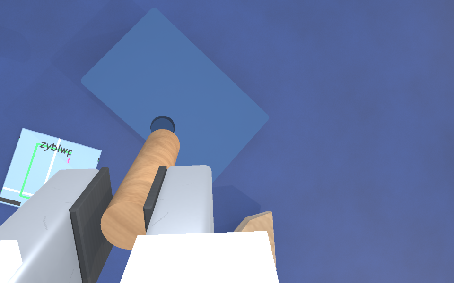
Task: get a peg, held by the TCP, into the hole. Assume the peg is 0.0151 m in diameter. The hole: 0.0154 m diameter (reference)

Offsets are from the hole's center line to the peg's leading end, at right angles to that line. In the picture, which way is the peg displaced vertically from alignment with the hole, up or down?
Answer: Down
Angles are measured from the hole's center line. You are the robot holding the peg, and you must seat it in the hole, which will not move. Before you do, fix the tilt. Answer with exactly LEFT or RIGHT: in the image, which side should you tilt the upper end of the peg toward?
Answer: RIGHT
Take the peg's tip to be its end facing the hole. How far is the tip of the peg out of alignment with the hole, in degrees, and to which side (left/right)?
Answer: 9 degrees, right
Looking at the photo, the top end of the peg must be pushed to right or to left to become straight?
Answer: right
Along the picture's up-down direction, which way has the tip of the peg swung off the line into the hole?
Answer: Upward
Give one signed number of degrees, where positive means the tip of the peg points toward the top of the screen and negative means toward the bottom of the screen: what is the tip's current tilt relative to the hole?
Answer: 20
